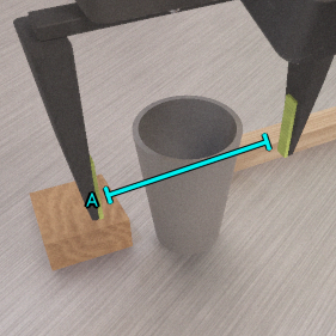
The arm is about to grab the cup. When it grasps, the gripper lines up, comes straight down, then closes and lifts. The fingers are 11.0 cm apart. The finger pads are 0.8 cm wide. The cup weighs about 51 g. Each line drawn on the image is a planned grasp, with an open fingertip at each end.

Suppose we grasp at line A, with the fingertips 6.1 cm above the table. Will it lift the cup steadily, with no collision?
Yes.
